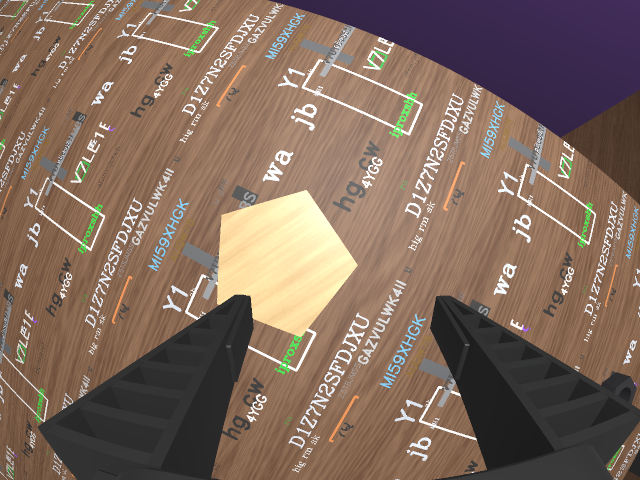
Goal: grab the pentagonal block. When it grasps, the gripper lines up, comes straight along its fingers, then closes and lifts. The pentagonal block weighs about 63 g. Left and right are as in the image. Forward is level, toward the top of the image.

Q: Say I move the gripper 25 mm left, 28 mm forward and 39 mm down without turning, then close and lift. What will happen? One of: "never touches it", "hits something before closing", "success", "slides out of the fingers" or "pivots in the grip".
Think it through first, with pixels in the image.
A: Open fingertips: [222, 250] and [363, 252]
Their height above the table: 9 mm
Way in: clear.
The fingers overlap it by 33 mm from their tips.
Width at the pads: 63 mm
Once gripped, the pads press on it head-on.
Weight: about 63 g
Center of mass: [283, 263]
The pads can hold that.
Answer: success

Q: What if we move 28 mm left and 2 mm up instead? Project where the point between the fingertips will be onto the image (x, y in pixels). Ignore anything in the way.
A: [274, 314]

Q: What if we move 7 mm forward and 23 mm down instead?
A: [340, 293]

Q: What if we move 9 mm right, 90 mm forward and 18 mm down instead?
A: [356, 125]

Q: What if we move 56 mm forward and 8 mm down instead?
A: [342, 184]

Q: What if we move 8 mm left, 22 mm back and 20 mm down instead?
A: [324, 354]

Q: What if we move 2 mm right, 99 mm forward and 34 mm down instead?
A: [341, 123]

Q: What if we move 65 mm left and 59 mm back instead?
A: [200, 434]
